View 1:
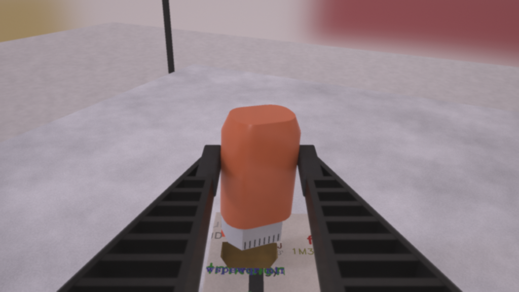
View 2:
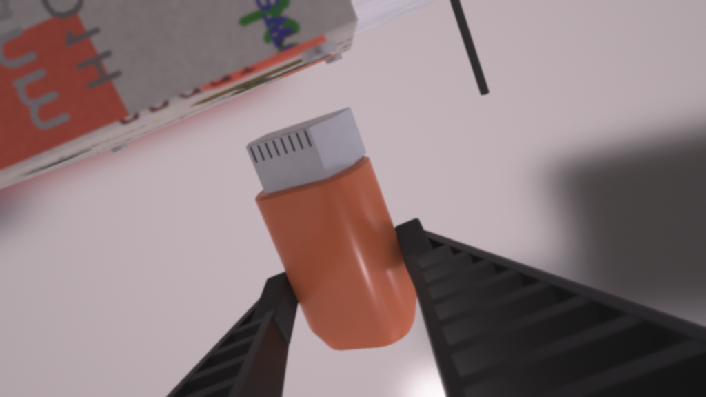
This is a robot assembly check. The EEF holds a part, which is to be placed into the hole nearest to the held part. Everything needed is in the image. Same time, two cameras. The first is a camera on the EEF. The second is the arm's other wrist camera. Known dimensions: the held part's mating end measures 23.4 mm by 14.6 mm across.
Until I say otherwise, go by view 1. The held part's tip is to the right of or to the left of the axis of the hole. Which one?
Right
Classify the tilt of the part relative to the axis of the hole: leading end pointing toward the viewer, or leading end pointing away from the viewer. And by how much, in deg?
0 deg
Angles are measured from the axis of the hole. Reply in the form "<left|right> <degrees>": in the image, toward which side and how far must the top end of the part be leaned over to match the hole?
left 2
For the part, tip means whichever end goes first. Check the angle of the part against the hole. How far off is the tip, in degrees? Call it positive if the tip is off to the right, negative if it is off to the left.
-2°
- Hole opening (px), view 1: x=249, y=254
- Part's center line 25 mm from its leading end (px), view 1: x=257, y=182
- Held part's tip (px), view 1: x=254, y=234
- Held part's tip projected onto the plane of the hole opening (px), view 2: x=270, y=79
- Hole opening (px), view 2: x=279, y=75
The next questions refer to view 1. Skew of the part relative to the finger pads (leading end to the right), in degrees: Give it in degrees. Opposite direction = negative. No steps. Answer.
-3
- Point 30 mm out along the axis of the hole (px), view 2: x=332, y=200
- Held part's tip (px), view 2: x=292, y=128
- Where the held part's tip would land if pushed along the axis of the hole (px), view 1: x=253, y=255
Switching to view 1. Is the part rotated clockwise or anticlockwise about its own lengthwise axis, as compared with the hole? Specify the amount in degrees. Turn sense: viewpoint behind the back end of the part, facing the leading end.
Anticlockwise, 23 deg
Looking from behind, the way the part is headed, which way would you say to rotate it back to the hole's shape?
Clockwise.
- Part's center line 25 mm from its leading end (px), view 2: x=331, y=229
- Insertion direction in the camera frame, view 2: [-0.37, -0.90, -0.24]
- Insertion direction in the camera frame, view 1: [-0.02, 0.89, 0.45]
